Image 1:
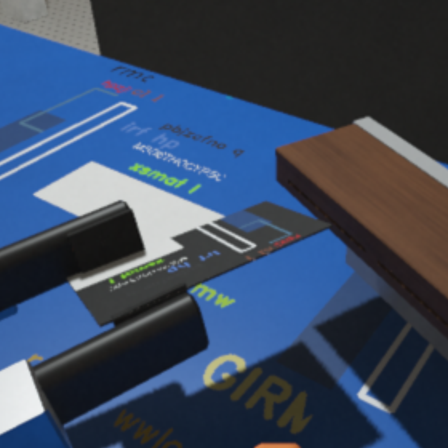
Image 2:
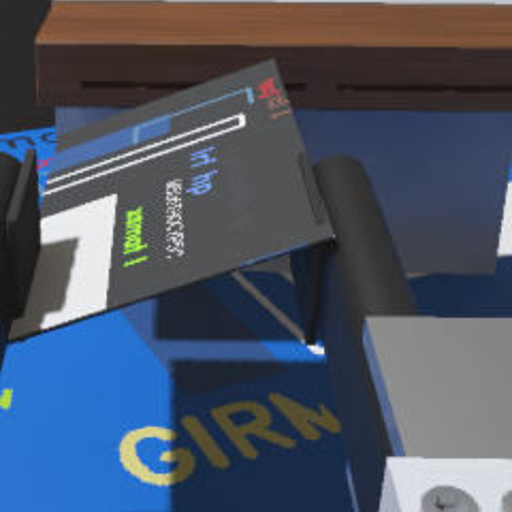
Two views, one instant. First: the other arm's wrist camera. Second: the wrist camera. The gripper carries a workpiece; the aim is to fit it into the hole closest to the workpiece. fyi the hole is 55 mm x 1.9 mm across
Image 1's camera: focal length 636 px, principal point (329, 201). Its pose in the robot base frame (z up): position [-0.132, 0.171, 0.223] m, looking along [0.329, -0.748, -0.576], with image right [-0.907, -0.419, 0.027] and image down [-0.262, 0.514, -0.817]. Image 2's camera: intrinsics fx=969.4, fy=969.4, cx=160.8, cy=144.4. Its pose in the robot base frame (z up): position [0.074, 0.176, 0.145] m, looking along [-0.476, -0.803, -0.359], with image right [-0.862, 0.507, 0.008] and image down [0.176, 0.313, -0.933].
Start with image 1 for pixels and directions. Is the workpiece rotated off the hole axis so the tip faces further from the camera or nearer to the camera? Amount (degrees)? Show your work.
If it were straight, the workpiece would be seen about 65° from end-on
It's seen about 66° from end-on
Its tail end leans 66 - 65 = 1° further from the camera, so its tip points nearer to the camera
Final answer: Nearer, 1 degree
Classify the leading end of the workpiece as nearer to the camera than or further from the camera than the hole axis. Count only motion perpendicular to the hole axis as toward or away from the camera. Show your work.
Image 1: tip at (296, 212), hole at (323, 213)
Image 2: tip at (165, 98), hole at (193, 85)
Let g be the gap along the axis, d the offset away from image 1's camera, and s the offset downward in image 1
s ≈ -4.1 mm
In image 1 it looks 10.0 mm out along the axis: 0.89 g + 0.46 d = 10.0
In image 2 it looks -6.8 mm across the axis (right is positive): -0.81 d + 0.59 s = -6.8
Solving: g = 8.4 mm, d = 5.4 mm
Final answer: Further
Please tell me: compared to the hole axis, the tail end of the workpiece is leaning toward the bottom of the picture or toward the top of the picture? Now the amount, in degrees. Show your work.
Tip at (296, 212)
50 mm back along its center line: (180, 259)
If it were straight, that would be at (179, 255)
The difference has a component of 4.3 px toward the bottom of the picture
At about 2.76 px/mm, that's 4.3 / 2.76 = 1.6 mm
Its tail end leans asin(1.6 / 50) = 2° that way, so its tip points toward the top of the picture
Final answer: Down, 2 degrees
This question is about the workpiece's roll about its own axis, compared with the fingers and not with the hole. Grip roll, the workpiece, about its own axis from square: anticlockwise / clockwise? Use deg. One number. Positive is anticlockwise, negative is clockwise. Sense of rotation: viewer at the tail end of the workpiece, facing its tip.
21
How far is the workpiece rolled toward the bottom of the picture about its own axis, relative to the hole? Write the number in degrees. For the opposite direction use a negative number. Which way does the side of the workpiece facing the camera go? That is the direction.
-21
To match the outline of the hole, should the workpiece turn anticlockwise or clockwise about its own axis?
Clockwise
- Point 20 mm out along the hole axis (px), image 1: (280, 229)
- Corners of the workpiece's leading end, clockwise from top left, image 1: (267, 201), (330, 223), (331, 226), (268, 202)
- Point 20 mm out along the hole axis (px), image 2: (195, 112)
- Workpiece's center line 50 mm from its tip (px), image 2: (165, 190)
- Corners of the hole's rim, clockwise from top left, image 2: (82, 81), (304, 83), (304, 90), (82, 88)
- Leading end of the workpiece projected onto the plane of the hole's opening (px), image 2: (165, 87)
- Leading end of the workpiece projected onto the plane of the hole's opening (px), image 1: (314, 206)
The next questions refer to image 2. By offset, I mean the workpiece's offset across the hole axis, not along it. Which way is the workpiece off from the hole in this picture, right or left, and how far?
Left, 6.8 mm
